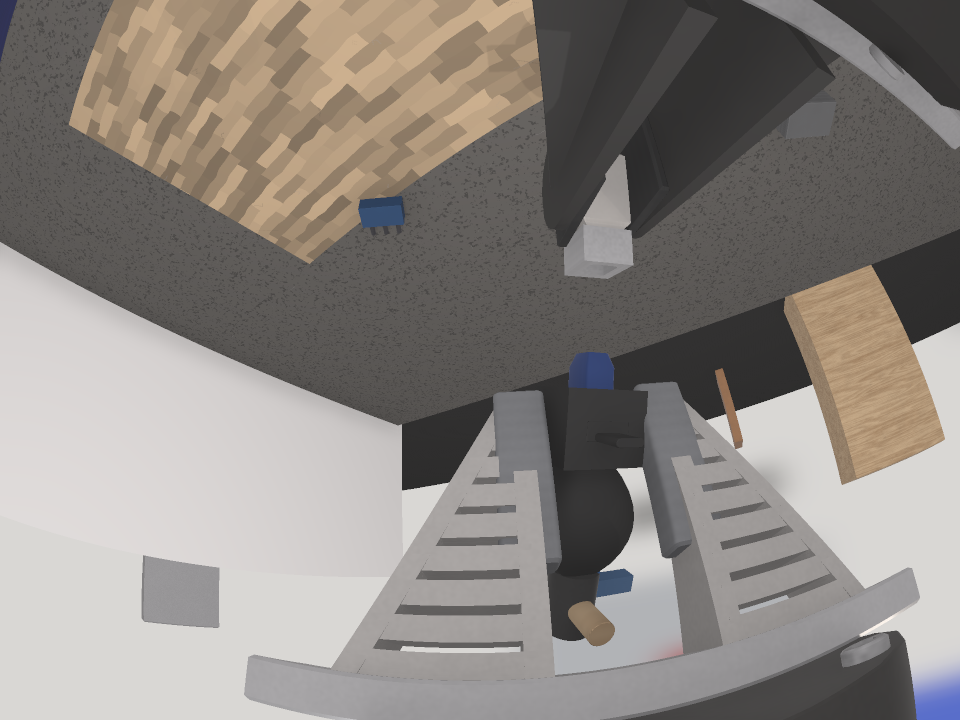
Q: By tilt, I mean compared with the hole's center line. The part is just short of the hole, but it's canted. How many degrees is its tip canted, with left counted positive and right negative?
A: -2°

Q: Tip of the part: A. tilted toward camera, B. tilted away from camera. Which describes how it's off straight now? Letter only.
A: B

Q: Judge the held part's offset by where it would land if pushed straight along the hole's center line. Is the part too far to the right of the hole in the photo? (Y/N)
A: N

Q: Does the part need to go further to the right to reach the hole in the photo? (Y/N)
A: Y

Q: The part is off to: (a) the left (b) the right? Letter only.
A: a

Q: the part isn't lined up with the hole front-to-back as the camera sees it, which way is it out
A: forward, toward the camera
